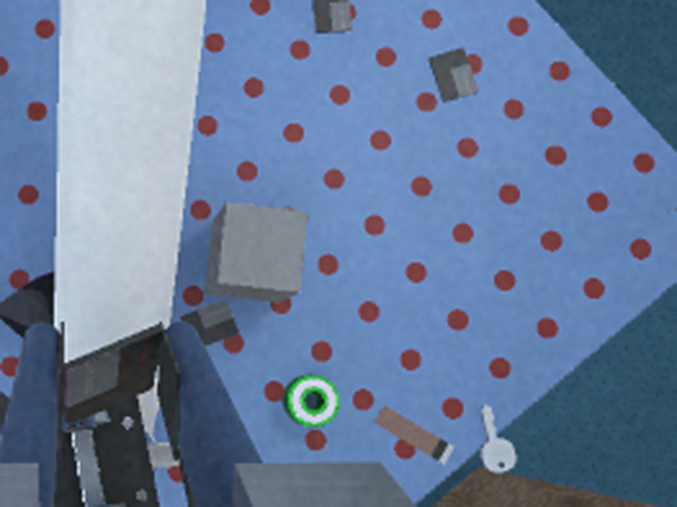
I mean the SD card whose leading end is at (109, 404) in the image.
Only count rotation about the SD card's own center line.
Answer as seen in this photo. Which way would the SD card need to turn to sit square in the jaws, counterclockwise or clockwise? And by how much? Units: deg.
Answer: clockwise, 25°
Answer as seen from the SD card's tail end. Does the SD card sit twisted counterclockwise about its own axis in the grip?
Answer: yes
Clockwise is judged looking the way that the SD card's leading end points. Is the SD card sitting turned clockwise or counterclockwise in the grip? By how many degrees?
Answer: counterclockwise, 25°
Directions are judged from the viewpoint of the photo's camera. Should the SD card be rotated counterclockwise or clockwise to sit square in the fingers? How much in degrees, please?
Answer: clockwise, 25°
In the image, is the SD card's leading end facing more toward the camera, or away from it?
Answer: away
